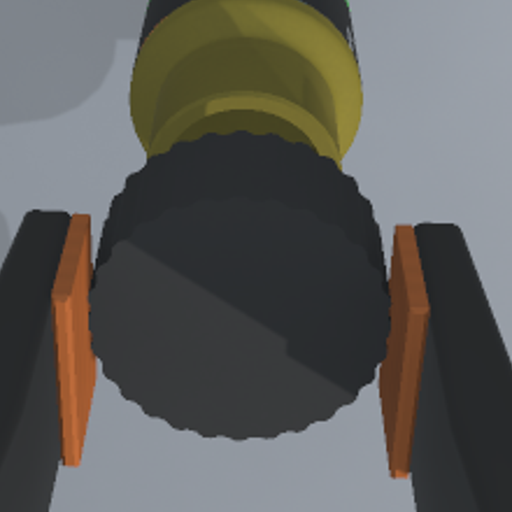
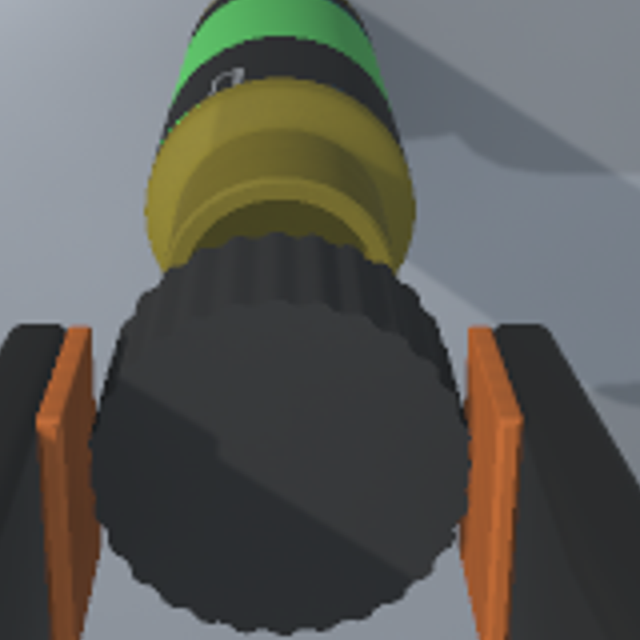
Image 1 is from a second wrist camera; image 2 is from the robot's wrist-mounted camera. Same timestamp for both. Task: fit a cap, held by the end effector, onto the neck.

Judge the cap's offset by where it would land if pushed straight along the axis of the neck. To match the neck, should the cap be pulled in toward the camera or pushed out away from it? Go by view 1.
Pushed out
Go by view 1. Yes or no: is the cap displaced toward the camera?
Yes
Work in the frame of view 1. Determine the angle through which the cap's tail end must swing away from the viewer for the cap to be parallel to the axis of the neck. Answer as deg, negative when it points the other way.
0
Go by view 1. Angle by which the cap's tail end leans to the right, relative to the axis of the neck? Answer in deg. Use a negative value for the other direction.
0
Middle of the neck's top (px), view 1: (243, 180)
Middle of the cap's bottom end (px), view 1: (241, 252)
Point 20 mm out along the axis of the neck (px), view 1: (240, 270)
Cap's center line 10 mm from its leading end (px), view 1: (239, 305)
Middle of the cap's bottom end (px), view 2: (280, 389)
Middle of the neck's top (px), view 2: (280, 289)
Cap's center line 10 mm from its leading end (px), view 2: (280, 450)
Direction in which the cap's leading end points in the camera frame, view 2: [0.00, -0.28, 0.96]
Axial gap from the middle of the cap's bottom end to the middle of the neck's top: 18 mm
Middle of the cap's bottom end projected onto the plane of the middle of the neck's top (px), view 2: (280, 301)
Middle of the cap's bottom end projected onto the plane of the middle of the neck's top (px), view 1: (243, 170)
